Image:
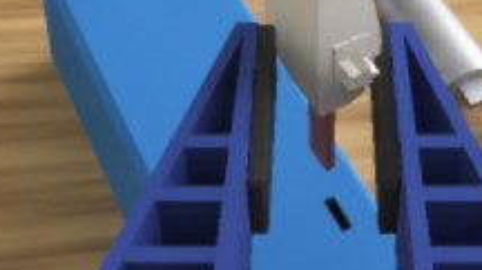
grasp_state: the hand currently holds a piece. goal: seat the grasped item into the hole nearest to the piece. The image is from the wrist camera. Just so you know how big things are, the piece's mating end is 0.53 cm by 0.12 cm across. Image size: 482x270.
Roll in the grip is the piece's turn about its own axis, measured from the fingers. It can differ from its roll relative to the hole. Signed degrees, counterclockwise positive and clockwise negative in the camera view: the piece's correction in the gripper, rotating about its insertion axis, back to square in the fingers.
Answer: -31°

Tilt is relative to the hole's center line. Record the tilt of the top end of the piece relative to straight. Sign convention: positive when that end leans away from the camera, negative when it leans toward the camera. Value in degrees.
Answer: 3°

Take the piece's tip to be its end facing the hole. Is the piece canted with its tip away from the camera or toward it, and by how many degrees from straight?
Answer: Tip toward the camera, 3°

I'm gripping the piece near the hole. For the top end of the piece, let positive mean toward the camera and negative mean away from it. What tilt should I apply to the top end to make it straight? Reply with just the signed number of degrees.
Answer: 3

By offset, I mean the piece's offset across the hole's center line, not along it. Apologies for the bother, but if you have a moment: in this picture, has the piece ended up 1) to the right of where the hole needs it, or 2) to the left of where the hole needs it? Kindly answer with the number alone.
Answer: 2

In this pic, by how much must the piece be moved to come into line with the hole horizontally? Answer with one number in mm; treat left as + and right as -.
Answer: -4.2 mm

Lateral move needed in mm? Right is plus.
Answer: 4.2 mm

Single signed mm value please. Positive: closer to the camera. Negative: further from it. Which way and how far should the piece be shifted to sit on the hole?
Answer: 0.9

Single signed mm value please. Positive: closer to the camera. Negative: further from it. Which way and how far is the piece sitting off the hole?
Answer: -0.9

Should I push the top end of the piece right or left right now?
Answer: Right
